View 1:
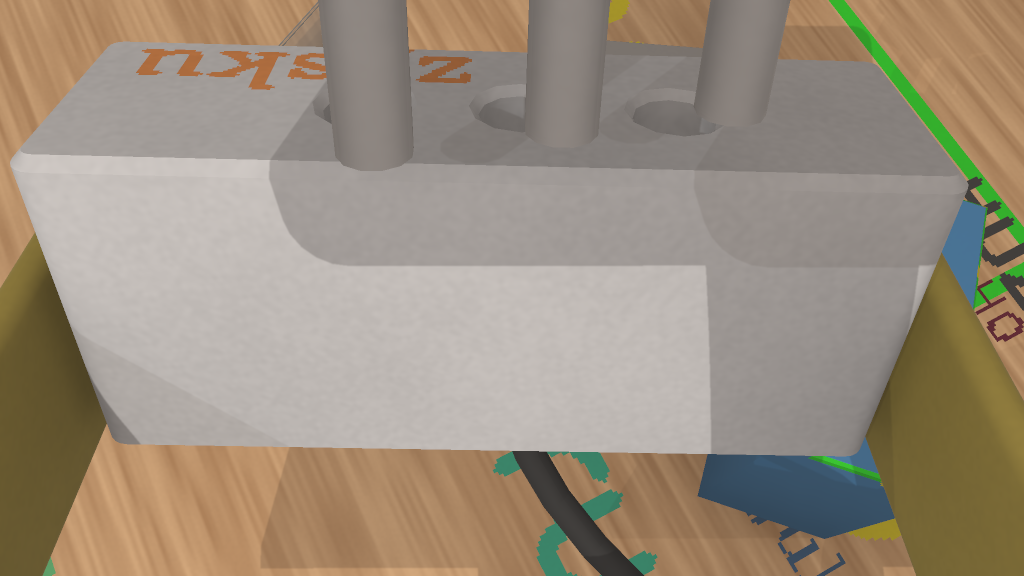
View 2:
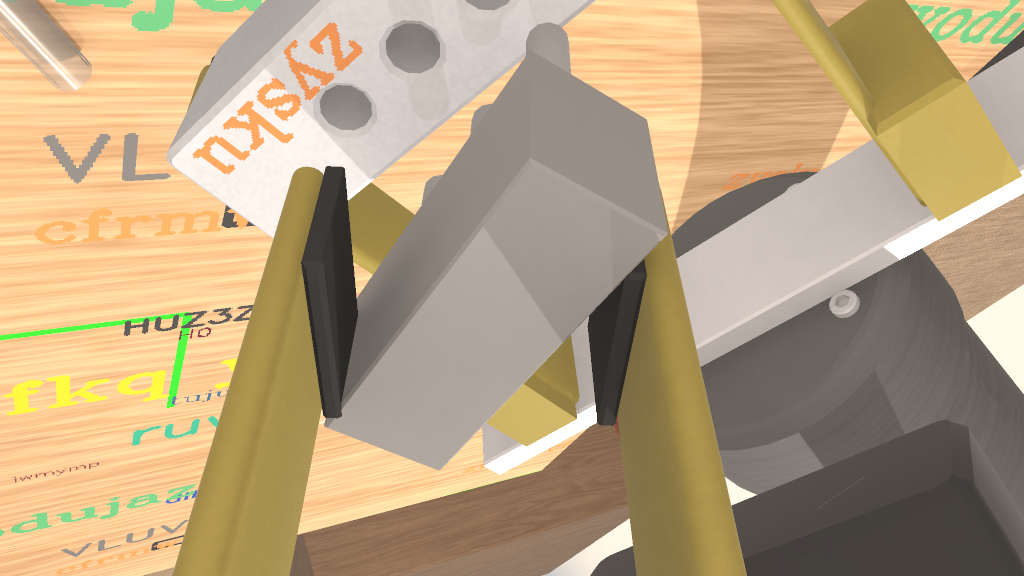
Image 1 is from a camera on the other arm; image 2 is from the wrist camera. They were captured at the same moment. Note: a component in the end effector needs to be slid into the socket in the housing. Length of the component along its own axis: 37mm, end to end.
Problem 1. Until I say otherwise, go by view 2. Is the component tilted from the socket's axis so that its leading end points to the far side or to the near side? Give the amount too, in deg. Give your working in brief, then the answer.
If it were straight, the component would be seen about 32° from end-on
It's seen about 31° from end-on
Its back end leans 32 - 31 = 1° to the near side, so its leading end points to the far side
Answer: 1° to the far side
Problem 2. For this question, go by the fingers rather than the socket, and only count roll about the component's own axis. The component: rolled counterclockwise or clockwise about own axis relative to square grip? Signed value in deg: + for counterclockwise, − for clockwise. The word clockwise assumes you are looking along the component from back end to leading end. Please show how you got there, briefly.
Across its leading end, its midline runs from [476, 112] to [507, 129]
Square in the fingers, that would run from [473, 120] to [509, 122]
So it's rolled about 29° clockwise
Answer: -29
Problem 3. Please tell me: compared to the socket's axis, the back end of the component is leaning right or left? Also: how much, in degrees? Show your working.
Leading end at [491, 121]
30 mm back along its center line: [480, 288]
If it were straight, that would be at [488, 292]
The difference has a component of 8.3 px left
At about 10.6 px/mm, that's 8.3 / 10.6 = 0.8 mm
Its back end leans asin(0.8 / 30) = 2° that way, so its leading end points right
Answer: 2° left
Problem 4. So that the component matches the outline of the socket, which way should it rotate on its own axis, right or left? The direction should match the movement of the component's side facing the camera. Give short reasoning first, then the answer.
Across its leading end, its midline runs from [476, 112] to [507, 129]
Matched to the socket, that would run from [479, 109] to [503, 132]
So it's rolled about 16° left
Answer: Right
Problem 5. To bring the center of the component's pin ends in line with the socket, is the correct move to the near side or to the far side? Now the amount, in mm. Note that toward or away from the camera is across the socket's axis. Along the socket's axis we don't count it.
5.8 mm to the near side
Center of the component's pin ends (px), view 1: [561, 130]
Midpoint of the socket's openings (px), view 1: [521, 107]
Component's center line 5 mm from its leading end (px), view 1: [565, 56]
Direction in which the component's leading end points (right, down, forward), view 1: [-0.02, 0.80, 0.60]
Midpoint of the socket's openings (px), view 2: [412, 51]
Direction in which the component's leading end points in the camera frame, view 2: [0.02, -0.67, 0.75]
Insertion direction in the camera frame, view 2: [-0.01, -0.68, 0.73]
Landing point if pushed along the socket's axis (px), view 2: [492, 103]
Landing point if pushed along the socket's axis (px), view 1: [557, 185]
